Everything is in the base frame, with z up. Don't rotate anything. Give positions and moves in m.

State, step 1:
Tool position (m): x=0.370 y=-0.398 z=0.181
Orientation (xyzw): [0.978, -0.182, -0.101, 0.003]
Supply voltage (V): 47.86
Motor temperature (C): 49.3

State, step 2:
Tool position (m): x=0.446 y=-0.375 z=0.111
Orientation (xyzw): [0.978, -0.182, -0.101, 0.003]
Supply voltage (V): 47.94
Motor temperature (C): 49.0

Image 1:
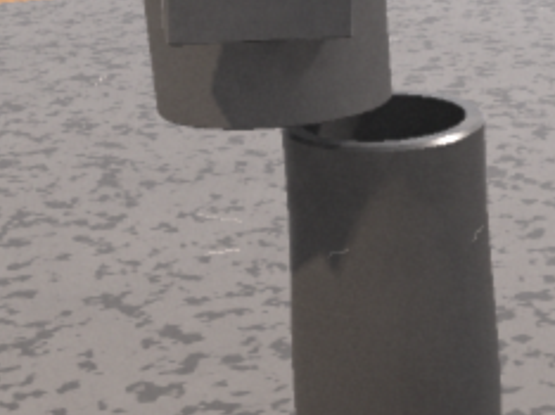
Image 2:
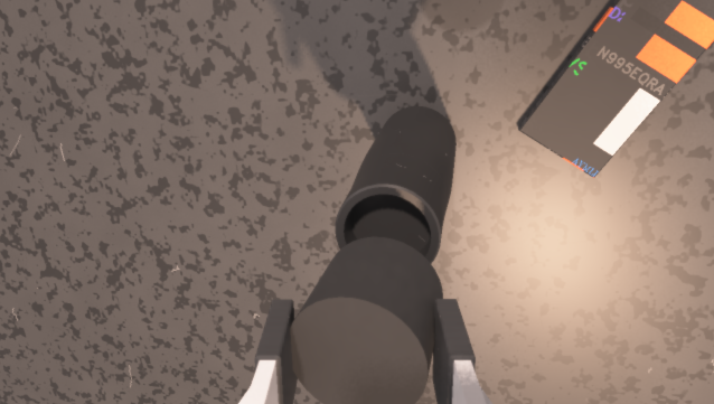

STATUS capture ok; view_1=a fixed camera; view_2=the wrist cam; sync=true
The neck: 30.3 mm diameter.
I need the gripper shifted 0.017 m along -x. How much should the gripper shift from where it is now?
x=-0.017 y=0.000 z=0.000

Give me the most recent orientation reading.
[0.978, -0.182, -0.101, 0.003]

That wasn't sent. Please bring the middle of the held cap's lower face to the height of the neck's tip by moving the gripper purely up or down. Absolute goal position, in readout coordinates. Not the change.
x=0.446 y=-0.375 z=0.107
